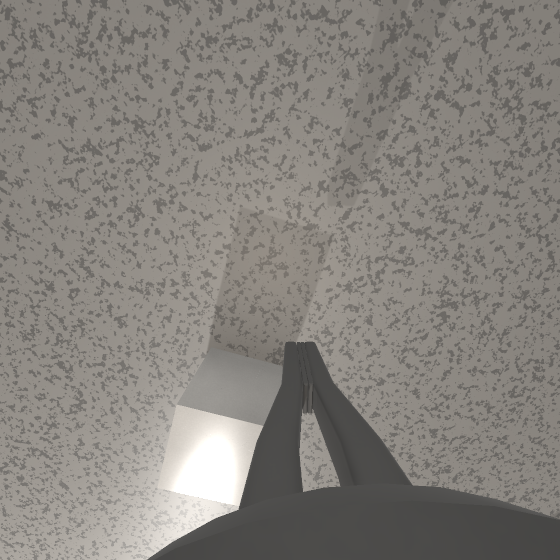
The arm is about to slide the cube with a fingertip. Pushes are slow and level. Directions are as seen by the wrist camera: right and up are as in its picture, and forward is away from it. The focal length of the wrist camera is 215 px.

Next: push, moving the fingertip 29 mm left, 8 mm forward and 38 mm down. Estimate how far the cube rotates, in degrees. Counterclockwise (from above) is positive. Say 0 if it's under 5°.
0

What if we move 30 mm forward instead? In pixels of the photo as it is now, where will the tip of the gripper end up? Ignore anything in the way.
[295, 336]

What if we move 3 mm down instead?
[300, 360]

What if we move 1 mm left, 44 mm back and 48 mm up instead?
[310, 234]

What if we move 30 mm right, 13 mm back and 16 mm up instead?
[374, 326]

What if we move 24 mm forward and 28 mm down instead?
[296, 386]
